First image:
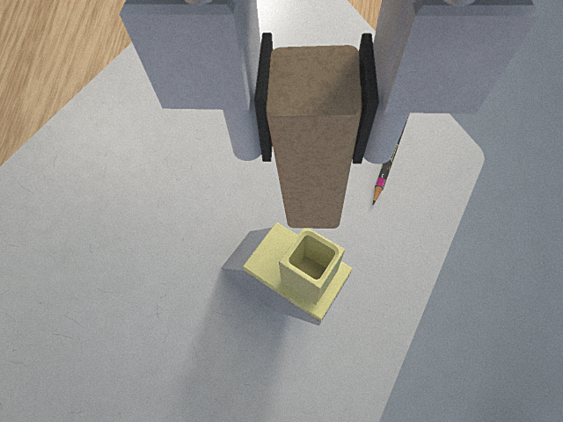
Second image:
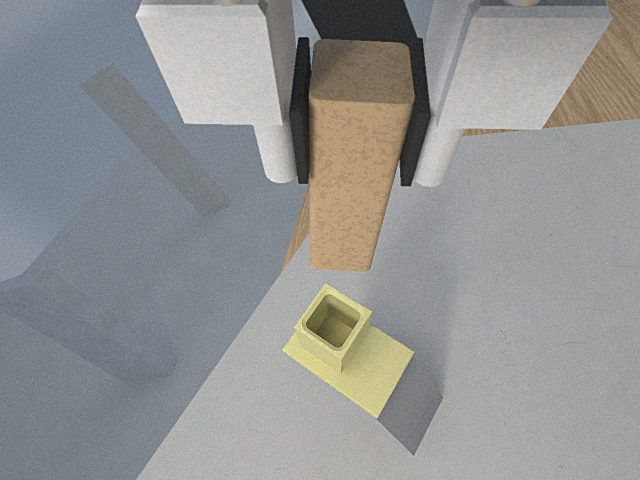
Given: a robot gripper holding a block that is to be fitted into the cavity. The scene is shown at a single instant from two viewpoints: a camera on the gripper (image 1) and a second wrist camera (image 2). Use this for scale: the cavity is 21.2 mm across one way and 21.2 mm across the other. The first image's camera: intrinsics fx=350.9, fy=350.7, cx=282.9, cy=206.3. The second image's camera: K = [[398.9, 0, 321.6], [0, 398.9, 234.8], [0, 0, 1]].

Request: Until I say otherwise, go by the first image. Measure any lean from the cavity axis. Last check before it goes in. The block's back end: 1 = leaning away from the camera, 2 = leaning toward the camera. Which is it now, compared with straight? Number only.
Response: 2
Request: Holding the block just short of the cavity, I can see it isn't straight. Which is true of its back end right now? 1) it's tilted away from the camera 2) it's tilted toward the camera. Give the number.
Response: 2
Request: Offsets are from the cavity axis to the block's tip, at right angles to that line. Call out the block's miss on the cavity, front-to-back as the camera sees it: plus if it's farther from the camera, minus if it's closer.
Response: -5 mm
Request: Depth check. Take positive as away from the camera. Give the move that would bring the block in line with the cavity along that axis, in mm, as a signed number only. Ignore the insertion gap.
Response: +5
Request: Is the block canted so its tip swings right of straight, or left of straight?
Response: Right
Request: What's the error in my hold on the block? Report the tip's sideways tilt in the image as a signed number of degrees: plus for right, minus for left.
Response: 2.2°
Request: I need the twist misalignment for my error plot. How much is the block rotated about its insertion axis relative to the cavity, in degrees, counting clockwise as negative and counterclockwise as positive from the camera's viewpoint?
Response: 31.4°
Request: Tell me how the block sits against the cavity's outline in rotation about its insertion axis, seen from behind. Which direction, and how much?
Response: Counterclockwise, 31.4 degrees
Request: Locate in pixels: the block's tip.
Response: (313, 204)
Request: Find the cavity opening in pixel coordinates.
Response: (312, 255)
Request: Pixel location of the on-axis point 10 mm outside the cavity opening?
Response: (313, 249)
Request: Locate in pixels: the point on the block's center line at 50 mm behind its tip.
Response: (313, 126)
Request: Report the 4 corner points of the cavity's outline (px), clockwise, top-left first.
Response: (306, 232), (337, 250), (318, 280), (286, 260)
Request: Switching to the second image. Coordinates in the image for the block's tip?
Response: (340, 244)
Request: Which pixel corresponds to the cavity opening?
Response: (333, 318)
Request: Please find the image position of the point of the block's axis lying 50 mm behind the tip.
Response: (354, 134)
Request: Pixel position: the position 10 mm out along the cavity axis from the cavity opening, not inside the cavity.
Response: (333, 312)
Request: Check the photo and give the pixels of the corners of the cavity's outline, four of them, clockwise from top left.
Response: (327, 290), (363, 313), (339, 349), (303, 324)
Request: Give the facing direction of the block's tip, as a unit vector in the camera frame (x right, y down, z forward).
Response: [-0.02, 0.54, 0.84]
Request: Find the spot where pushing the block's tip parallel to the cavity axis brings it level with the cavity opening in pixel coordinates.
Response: (338, 309)
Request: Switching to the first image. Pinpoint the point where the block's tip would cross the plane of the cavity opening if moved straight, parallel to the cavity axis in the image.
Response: (307, 263)
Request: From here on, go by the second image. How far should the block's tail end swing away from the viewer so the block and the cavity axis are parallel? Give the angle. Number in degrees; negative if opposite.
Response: -4.4
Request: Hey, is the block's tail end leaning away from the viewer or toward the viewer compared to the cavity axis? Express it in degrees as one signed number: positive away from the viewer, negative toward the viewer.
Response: 4.4
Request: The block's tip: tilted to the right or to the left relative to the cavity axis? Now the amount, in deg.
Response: left, 2.7 deg
